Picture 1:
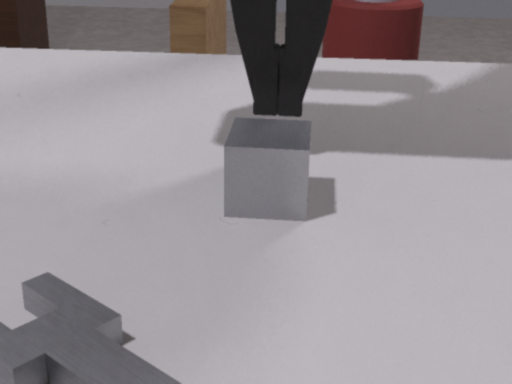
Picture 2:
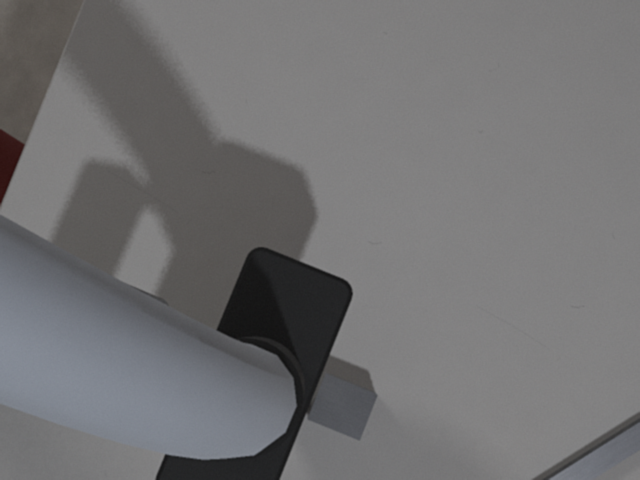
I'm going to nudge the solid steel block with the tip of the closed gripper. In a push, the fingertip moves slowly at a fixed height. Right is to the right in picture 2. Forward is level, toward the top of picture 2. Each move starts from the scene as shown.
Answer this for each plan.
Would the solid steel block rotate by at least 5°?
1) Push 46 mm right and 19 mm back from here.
No.
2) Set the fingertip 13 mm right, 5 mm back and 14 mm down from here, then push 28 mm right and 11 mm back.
No.
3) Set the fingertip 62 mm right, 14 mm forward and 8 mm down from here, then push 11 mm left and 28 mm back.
No.
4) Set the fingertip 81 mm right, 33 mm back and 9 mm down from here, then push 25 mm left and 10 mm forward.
No.
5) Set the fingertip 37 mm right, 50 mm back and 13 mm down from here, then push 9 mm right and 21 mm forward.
No.
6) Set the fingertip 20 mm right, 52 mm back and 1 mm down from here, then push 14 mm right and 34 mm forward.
Yes.
